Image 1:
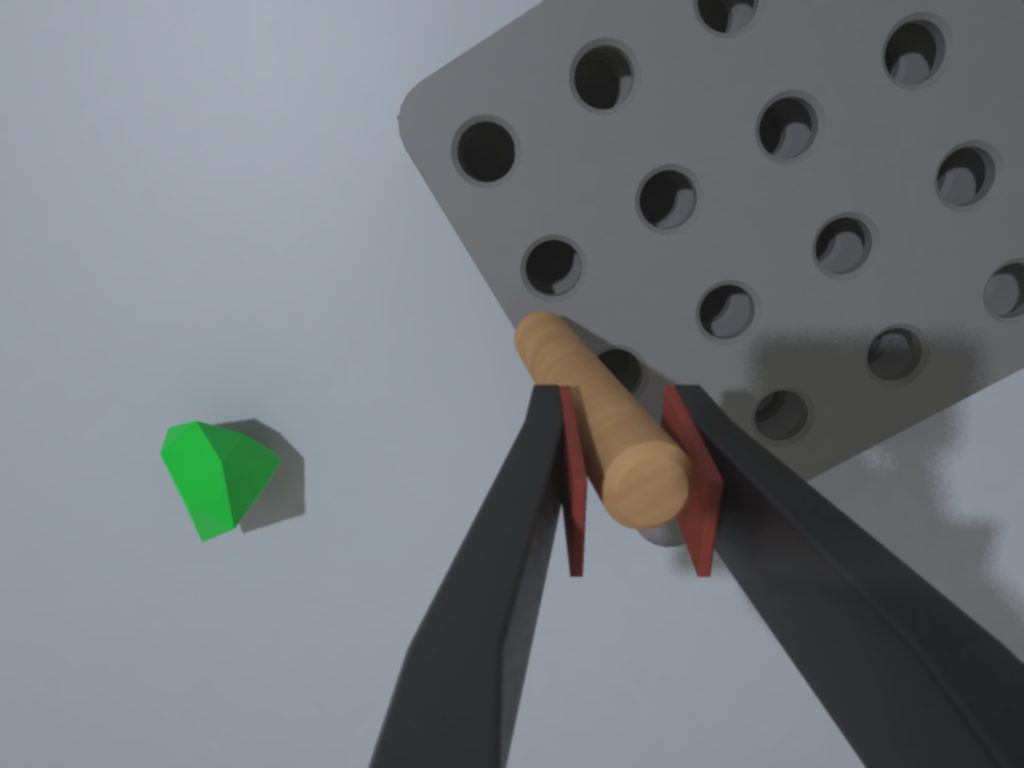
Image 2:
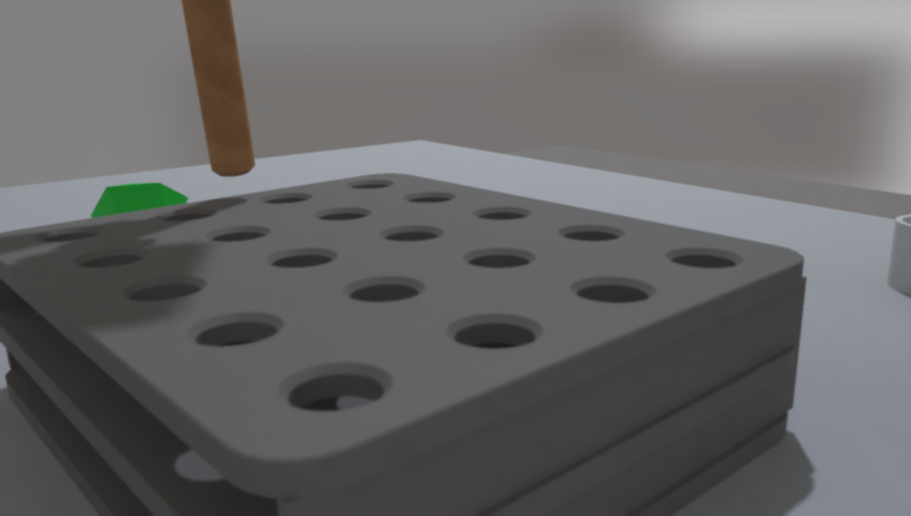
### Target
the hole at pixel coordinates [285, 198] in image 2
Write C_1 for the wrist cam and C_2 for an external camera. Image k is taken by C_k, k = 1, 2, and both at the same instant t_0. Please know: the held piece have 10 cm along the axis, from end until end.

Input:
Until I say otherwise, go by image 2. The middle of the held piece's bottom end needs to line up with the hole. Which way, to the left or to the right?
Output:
right

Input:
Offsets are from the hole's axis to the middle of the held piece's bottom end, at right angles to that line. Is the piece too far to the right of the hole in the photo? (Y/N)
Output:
N
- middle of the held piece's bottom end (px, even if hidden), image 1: (540, 336)
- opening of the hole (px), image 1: (554, 268)
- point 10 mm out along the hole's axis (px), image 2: (283, 172)

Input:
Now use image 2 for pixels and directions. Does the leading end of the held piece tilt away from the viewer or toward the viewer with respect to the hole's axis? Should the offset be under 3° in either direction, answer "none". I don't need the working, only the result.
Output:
away

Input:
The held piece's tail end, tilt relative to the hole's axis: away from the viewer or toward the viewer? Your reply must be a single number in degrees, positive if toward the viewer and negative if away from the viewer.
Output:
8
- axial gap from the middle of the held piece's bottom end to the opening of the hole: 1.03 cm
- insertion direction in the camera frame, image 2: [0.02, 0.96, 0.27]
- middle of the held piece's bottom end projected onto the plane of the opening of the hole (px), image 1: (538, 329)
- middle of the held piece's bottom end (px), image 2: (234, 171)
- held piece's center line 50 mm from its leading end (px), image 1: (580, 392)
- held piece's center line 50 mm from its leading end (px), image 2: (212, 36)
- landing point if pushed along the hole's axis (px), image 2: (236, 198)

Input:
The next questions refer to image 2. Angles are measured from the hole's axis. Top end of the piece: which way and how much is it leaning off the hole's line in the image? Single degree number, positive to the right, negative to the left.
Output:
-3°

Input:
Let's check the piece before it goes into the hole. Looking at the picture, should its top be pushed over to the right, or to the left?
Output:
Right
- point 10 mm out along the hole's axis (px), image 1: (556, 273)

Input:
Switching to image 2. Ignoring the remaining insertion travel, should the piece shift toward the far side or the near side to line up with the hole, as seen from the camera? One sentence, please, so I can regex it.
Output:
It should shift toward the near side.

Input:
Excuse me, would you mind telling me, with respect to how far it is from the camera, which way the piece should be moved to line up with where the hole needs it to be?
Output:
Nearer the camera

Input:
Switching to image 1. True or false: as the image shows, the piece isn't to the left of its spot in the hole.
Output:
False
